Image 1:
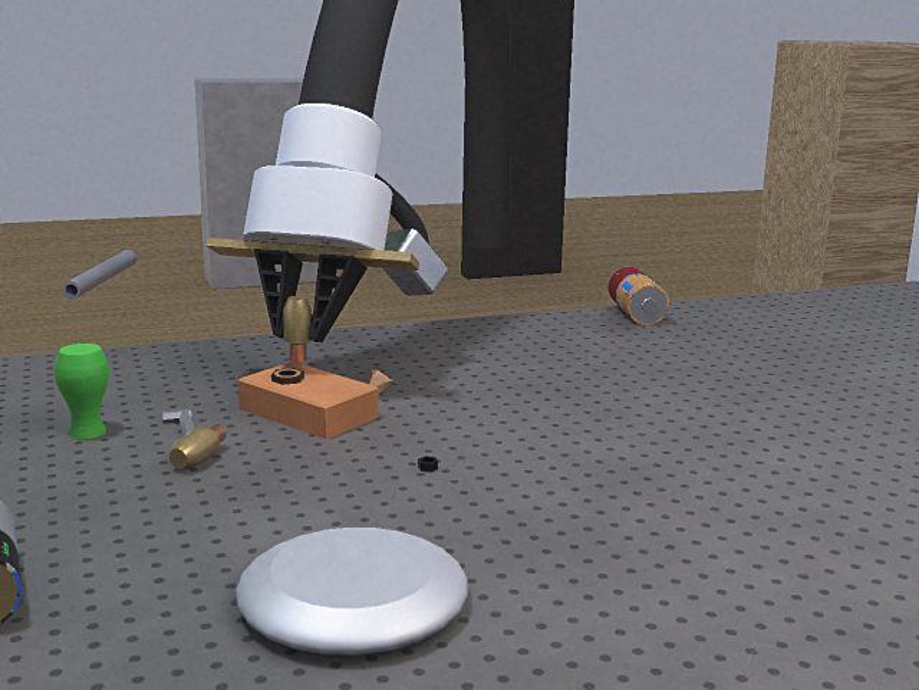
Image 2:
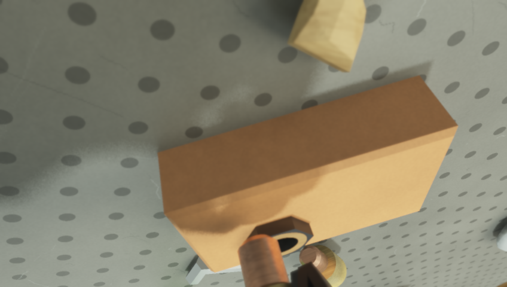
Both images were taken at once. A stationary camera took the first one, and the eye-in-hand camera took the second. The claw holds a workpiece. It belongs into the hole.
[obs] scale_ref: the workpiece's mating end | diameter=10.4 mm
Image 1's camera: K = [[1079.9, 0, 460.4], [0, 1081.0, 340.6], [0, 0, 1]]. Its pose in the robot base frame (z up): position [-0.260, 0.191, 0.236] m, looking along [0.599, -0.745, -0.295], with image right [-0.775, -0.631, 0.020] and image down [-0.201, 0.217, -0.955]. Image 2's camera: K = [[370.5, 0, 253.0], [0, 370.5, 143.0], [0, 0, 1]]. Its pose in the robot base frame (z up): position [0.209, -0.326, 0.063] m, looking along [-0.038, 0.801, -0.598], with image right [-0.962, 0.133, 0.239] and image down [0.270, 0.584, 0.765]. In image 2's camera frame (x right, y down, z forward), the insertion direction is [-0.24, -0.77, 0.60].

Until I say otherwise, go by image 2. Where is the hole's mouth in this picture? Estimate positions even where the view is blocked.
(280, 245)
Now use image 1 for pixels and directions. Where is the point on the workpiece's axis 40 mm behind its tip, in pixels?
(297, 298)
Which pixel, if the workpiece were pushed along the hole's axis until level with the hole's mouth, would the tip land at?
(298, 365)
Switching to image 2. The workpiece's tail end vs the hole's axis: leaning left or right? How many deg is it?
0°
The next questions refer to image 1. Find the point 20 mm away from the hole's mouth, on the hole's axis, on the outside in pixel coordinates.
(286, 341)
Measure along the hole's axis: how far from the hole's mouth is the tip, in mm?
2.5 mm
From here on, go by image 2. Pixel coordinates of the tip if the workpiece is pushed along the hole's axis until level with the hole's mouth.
(253, 232)
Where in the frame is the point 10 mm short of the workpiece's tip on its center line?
(266, 280)
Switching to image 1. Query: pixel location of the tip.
(298, 361)
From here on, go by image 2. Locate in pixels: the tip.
(256, 241)
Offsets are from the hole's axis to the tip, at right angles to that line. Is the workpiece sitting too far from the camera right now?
No
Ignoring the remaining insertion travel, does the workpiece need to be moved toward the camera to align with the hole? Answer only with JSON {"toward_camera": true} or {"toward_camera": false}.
{"toward_camera": false}
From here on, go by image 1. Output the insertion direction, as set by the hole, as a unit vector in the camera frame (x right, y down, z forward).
[-0.02, 0.96, 0.29]
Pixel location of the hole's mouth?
(287, 373)
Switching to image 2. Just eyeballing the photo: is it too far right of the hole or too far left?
It's too far left.
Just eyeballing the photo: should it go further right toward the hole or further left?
It should go further right.
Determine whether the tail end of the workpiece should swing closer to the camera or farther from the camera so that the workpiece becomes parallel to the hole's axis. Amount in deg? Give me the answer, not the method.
farther, 1°
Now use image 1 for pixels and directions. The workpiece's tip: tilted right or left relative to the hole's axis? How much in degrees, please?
left, 1°
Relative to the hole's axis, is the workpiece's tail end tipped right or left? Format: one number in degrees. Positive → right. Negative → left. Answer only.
1
